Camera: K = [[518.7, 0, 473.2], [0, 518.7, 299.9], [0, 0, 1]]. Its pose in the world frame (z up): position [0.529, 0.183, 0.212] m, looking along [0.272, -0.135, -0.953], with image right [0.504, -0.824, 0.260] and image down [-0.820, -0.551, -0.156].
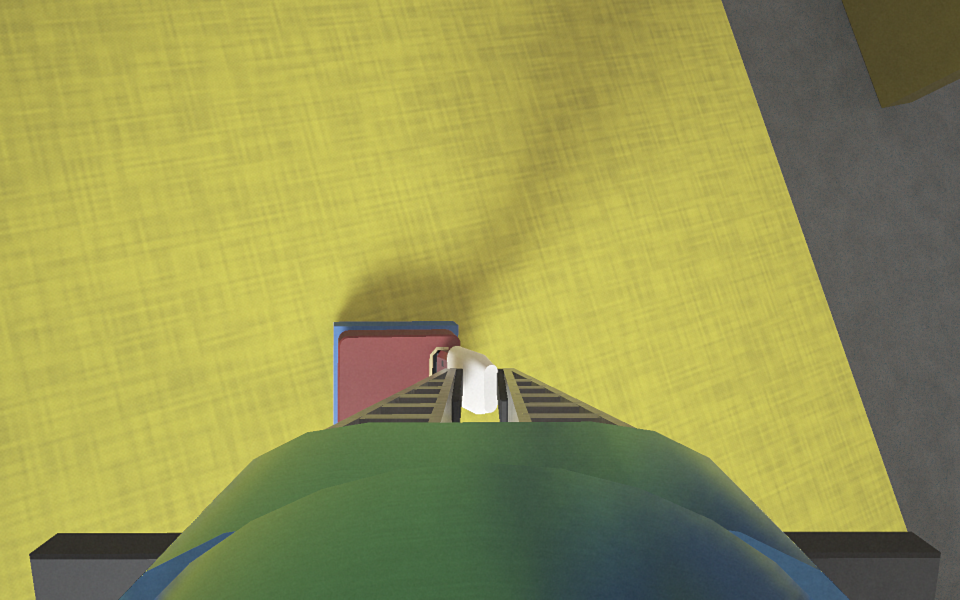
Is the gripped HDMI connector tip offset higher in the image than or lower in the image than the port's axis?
Higher
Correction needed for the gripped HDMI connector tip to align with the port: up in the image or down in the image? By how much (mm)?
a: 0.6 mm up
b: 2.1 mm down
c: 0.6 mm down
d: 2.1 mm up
c
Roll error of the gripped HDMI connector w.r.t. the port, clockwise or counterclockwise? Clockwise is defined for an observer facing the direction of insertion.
Counterclockwise
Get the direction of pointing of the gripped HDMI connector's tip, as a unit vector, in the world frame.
[0.02, 0.44, -0.90]
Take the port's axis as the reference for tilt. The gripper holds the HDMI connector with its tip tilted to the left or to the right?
The tip is tilted to the left.
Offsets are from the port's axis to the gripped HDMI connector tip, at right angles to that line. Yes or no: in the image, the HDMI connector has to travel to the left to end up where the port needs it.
Yes
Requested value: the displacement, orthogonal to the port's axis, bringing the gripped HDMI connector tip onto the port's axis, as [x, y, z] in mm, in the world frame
[-0.9, 0.3, -0.2]
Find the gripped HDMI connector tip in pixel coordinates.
(441, 368)
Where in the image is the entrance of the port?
(438, 368)
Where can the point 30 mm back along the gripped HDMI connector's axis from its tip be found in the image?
(490, 388)
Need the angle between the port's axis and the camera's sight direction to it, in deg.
19 degrees
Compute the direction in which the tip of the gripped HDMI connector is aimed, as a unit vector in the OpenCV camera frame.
[-0.58, -0.12, 0.81]
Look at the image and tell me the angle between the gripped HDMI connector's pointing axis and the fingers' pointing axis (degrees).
36 degrees
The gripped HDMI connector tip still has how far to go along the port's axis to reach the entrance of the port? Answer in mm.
1.9 mm
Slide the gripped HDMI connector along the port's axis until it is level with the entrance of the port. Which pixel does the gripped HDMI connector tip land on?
(440, 366)
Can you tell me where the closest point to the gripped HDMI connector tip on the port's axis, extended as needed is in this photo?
(439, 369)
